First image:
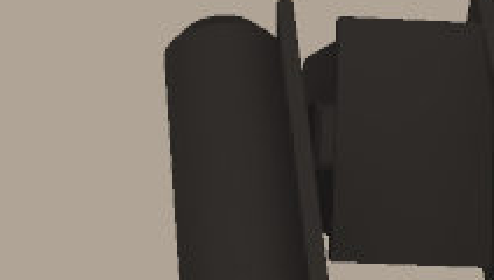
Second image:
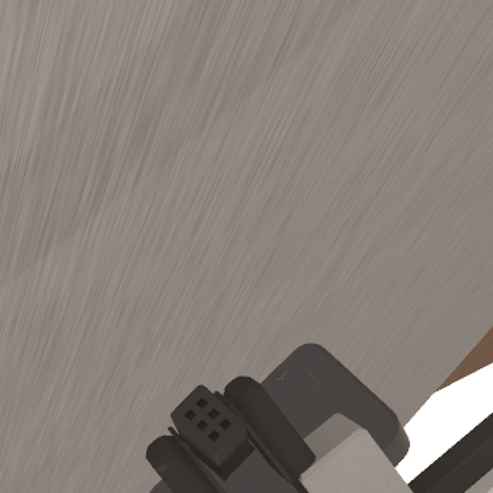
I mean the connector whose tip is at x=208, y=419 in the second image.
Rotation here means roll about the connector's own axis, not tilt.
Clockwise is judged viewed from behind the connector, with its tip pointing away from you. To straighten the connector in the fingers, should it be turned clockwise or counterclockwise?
counterclockwise
